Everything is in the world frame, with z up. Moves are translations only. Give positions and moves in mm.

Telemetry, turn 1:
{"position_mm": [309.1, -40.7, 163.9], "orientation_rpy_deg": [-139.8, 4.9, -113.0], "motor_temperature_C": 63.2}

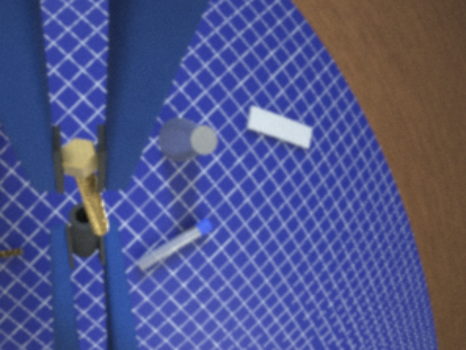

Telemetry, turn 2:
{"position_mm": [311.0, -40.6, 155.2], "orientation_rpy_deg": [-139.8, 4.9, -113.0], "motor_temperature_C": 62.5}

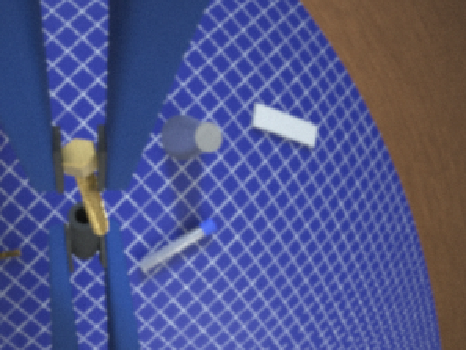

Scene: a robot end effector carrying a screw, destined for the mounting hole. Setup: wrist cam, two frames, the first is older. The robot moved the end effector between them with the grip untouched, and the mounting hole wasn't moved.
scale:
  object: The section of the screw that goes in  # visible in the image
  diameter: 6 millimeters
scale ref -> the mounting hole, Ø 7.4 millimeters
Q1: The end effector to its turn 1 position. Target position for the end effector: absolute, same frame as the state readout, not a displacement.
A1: [309.1, -40.7, 163.9]
